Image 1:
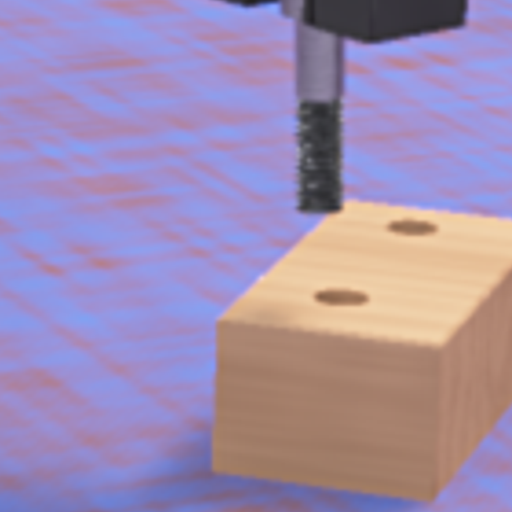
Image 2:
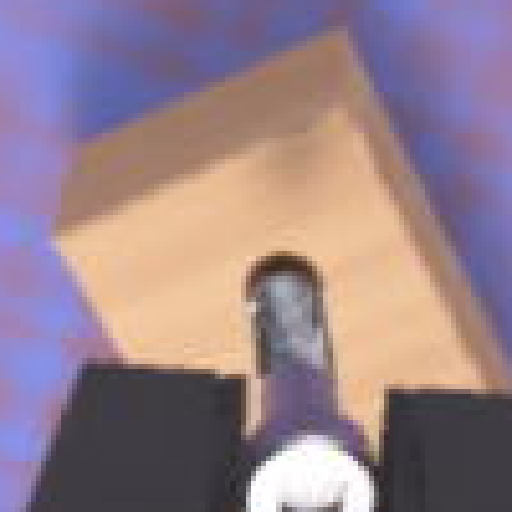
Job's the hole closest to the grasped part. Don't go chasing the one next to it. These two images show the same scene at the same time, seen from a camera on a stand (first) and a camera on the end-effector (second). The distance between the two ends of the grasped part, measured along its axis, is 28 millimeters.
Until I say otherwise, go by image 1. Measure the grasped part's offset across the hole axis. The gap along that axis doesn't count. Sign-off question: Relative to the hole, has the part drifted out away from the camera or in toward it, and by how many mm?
In toward the camera, 2.7 mm

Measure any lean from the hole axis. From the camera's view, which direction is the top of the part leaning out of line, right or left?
Left

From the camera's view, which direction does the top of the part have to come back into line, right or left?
Right

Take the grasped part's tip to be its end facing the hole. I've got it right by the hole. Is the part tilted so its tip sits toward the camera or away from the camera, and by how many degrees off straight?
Tip toward the camera, 3.1°

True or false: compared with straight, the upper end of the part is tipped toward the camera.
False

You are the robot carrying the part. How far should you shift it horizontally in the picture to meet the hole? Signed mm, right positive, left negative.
+3.0 mm
